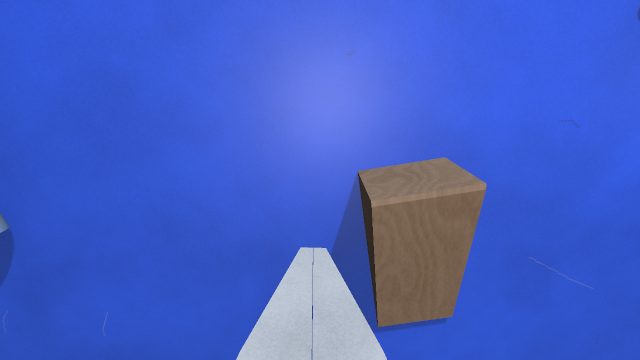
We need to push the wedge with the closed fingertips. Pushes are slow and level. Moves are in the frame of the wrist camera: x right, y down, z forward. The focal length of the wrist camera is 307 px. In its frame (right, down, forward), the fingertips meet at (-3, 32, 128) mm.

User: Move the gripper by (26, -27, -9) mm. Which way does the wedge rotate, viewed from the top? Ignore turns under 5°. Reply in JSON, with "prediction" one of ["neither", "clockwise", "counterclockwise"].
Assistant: {"prediction": "clockwise"}
